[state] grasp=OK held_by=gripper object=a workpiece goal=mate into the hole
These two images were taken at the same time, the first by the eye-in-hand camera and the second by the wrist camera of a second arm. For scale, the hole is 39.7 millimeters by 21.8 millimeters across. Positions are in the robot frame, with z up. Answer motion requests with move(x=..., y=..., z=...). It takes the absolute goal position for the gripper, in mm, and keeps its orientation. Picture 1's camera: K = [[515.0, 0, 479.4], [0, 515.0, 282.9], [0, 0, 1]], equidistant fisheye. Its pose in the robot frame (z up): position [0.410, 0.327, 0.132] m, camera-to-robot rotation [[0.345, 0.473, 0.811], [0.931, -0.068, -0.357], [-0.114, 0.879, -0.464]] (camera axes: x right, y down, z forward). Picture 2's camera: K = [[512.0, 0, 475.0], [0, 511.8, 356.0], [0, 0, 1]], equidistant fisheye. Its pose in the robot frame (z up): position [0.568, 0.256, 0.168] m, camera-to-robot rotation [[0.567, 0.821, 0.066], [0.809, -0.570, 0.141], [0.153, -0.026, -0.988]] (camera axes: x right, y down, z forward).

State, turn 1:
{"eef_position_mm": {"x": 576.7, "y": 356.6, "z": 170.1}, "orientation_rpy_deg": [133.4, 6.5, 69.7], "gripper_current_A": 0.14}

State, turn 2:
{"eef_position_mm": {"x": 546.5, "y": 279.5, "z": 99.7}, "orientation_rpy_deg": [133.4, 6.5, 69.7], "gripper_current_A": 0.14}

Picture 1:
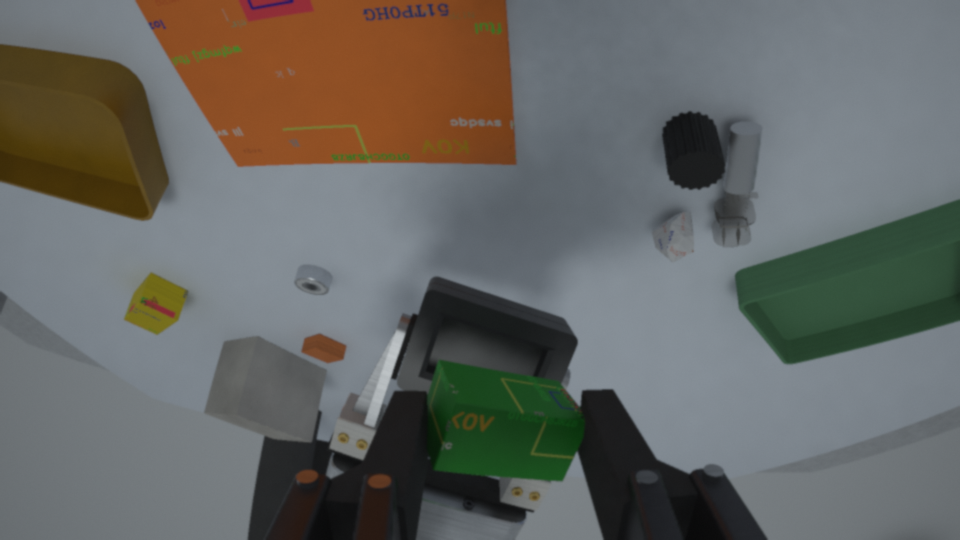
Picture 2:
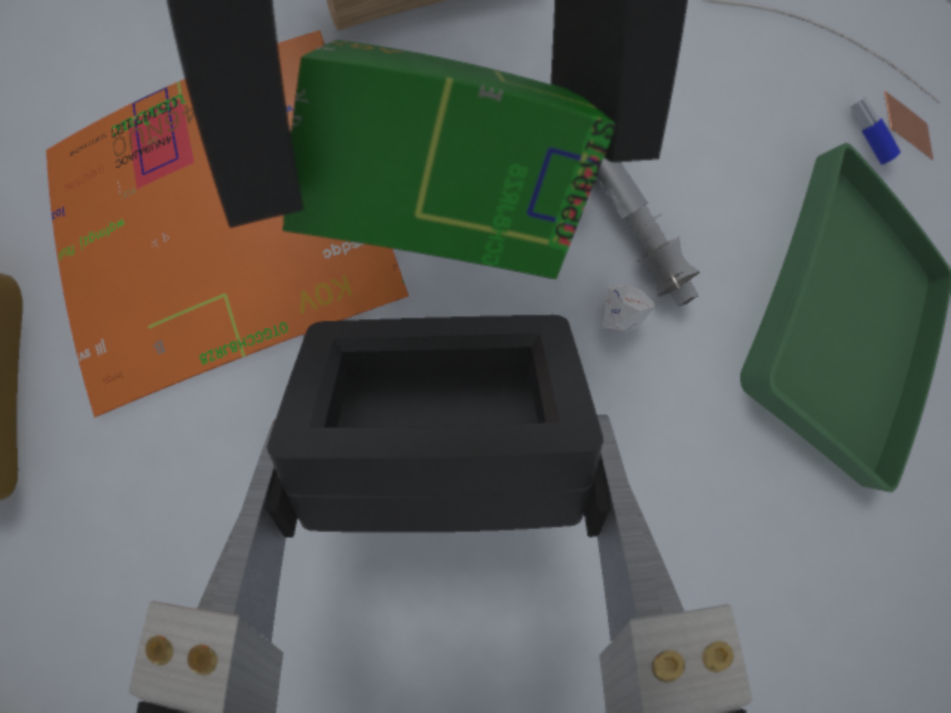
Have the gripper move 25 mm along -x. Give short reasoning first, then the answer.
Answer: Now at {"x": 546.5, "y": 279.5, "z": 99.7}
Move by {"x": -25.0, "y": 0.0, "z": 0.0}
x: 546.5 - 25.0 = 521.5
y: 279.5 + 0.0 = 279.5
z: 99.7 + 0.0 = 99.7
Answer: move(x=521.5, y=279.5, z=99.7)
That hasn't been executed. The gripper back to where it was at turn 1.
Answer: move(x=576.7, y=356.6, z=170.1)
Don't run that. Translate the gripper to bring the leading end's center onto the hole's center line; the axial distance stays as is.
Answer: move(x=546.5, y=279.5, z=99.7)
